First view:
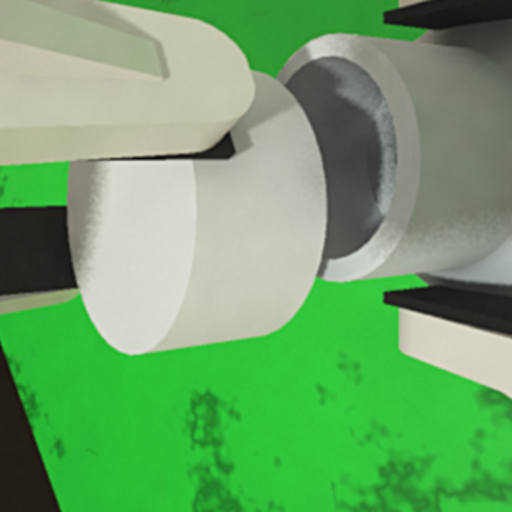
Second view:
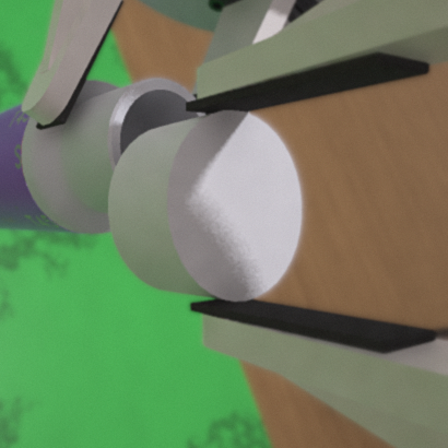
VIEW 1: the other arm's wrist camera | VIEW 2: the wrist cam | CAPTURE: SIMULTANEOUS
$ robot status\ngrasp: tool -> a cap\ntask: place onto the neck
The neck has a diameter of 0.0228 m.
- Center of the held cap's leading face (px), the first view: (241, 202)
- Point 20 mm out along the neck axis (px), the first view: (123, 157)
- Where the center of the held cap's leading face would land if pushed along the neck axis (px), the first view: (263, 201)
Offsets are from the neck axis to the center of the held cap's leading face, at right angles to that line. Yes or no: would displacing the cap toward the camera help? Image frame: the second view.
No
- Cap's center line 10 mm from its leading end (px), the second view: (222, 206)
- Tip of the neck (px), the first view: (323, 157)
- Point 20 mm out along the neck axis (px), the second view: (265, 128)
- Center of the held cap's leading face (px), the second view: (174, 208)
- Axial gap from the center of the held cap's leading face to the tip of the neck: 3 mm
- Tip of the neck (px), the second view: (165, 145)
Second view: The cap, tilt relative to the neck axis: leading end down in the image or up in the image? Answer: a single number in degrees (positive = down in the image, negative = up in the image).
+2
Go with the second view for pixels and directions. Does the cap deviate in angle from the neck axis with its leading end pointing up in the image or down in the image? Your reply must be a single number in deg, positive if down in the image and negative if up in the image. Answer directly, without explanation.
+2
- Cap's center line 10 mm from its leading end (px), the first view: (153, 204)
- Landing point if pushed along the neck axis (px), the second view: (163, 208)
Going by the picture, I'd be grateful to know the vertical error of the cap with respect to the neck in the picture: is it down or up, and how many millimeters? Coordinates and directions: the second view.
Down, 10 mm
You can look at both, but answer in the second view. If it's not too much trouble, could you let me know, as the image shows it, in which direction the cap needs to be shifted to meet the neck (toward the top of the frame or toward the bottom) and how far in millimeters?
Toward the top of the frame, 10 mm
